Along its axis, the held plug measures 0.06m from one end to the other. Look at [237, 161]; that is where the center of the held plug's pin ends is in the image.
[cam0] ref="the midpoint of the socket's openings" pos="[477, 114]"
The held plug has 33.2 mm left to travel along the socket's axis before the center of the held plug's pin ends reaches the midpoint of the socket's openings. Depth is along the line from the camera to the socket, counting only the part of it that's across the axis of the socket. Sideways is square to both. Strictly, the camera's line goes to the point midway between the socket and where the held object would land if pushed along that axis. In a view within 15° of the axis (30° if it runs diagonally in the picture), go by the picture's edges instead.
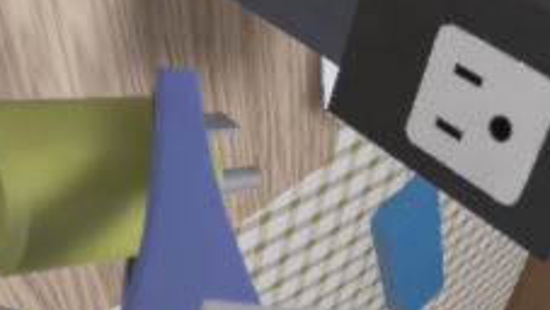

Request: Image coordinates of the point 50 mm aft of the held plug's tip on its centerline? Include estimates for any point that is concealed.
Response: [23, 184]
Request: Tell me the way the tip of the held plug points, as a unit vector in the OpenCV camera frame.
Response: [0.77, 0.04, 0.63]
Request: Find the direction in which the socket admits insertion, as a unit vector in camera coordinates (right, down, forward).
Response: [0.80, -0.09, 0.59]
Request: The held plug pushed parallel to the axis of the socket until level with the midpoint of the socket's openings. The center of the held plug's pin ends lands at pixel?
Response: [343, 129]
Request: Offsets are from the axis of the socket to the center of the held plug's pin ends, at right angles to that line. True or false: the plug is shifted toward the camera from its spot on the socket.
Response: False
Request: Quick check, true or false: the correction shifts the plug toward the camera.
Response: True
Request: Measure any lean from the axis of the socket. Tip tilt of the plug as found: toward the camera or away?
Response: As found, the tip is tilted 5° away from the camera.
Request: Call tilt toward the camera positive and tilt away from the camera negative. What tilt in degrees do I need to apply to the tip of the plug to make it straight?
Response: +5°
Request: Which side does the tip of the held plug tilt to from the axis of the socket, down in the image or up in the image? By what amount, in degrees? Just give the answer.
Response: Down, 6°
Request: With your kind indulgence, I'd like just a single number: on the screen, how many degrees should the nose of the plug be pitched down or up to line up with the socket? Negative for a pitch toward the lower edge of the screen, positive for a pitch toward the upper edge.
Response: +6°
